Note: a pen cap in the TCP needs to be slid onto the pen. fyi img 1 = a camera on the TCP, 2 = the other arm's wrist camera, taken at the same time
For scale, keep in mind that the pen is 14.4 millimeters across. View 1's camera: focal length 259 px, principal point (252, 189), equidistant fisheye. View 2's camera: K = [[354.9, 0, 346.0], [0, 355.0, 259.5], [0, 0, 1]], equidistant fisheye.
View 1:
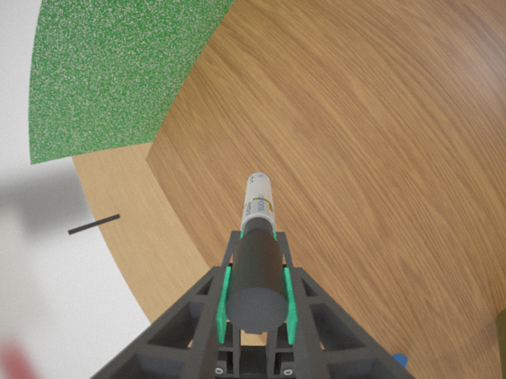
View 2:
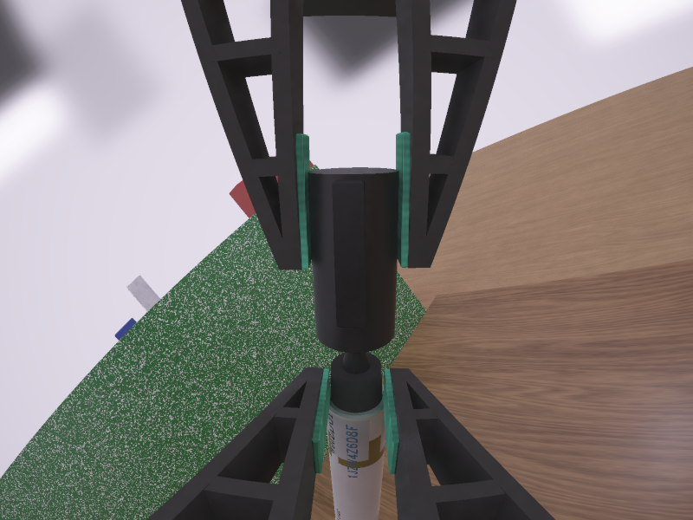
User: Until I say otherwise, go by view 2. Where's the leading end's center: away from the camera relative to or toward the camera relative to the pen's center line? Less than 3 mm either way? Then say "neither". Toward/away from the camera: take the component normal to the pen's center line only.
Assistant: neither

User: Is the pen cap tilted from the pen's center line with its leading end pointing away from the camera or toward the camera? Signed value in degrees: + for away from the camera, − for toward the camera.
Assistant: -3

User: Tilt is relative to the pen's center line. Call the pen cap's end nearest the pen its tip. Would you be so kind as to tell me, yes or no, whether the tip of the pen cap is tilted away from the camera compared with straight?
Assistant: No

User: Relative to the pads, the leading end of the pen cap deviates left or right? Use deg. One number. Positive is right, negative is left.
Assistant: 0
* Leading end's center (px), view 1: (257, 251)
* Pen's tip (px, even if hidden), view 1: (258, 247)
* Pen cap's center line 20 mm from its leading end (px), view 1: (257, 278)
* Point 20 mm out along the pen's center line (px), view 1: (257, 275)
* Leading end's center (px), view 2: (355, 332)
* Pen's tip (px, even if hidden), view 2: (355, 343)
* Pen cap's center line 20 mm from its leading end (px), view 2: (354, 253)
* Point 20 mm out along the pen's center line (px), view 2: (355, 269)
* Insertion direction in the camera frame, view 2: [0.02, 0.93, 0.37]
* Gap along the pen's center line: 3 mm
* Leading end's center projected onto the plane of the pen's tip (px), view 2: (355, 343)
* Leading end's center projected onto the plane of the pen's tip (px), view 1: (257, 247)

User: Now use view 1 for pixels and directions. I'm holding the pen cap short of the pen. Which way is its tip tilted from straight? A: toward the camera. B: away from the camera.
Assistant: B

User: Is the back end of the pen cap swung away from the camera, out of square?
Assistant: No
